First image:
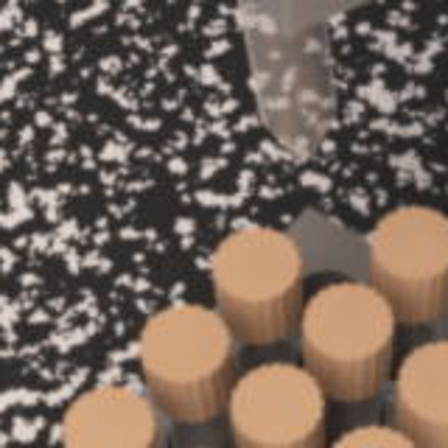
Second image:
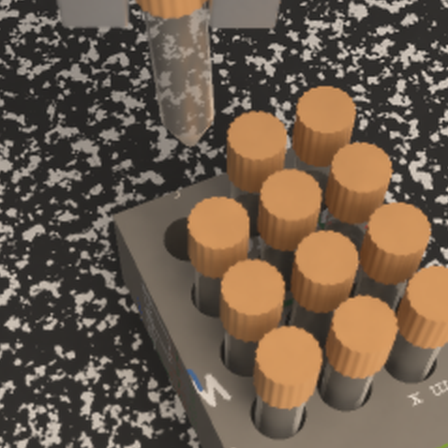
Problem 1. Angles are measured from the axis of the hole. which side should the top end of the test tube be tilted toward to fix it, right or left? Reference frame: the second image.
right

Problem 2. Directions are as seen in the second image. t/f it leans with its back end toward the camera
true

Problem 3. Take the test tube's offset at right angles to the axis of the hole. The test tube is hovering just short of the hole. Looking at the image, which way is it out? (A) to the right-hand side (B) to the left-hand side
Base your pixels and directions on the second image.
A

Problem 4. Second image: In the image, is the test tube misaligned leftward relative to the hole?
No

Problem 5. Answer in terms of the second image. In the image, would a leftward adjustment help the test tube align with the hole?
Yes

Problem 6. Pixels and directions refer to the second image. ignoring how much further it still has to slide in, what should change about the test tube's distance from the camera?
make it farther

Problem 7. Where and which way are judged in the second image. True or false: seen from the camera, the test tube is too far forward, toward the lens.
True
